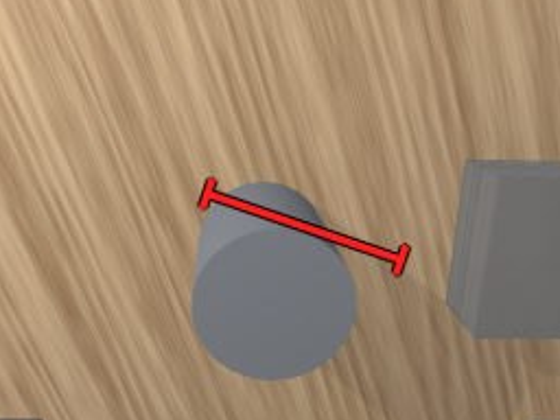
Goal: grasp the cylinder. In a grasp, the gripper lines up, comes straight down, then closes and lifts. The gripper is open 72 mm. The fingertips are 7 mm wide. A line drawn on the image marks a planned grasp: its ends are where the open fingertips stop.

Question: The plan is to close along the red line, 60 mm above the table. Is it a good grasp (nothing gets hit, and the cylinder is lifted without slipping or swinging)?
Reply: No.
